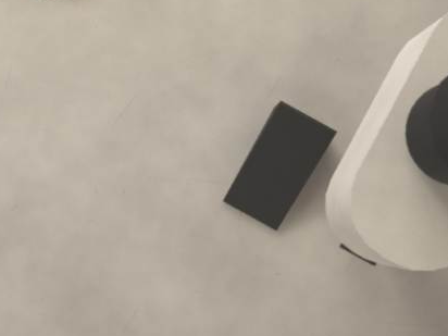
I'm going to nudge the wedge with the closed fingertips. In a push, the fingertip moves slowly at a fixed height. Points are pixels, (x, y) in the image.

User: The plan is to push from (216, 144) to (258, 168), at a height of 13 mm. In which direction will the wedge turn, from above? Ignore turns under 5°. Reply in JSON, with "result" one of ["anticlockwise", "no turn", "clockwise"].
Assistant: {"result": "anticlockwise"}
